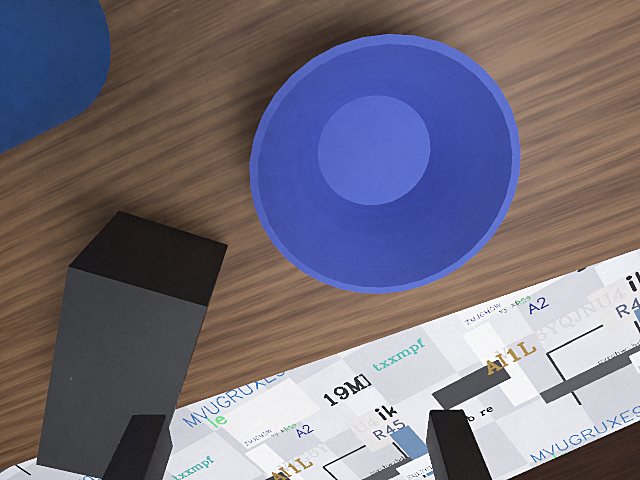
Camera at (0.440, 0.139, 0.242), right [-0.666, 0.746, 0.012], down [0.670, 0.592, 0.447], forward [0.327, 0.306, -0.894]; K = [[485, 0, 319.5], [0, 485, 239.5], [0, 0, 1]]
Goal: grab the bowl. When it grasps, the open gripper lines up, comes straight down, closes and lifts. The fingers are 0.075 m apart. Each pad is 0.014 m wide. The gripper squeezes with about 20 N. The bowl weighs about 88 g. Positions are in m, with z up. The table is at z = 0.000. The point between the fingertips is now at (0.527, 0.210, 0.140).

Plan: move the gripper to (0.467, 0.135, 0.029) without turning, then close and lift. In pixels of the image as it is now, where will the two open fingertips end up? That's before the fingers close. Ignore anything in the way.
(171, 46) and (354, 44)

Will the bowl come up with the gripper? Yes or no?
No
